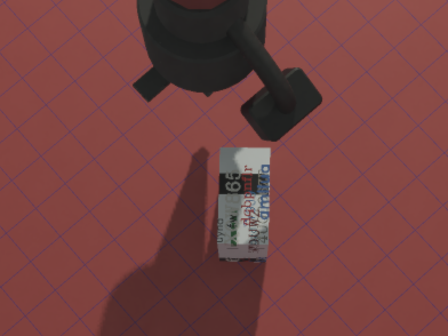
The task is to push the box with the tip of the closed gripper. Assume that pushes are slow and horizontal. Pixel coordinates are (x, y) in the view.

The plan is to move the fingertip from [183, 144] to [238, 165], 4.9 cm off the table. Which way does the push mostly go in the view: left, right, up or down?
right

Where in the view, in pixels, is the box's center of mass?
[243, 206]

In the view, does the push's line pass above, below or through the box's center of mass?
Above it

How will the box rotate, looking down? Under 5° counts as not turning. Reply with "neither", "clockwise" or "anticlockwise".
clockwise
